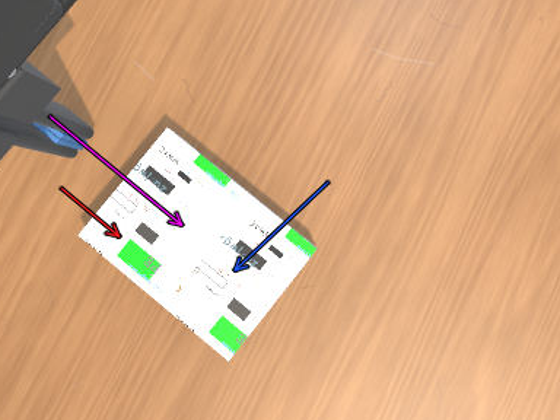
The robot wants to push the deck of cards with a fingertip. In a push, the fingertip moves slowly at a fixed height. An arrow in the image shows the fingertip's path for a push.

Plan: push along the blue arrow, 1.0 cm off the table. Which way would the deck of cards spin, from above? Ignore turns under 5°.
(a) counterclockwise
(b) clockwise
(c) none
b
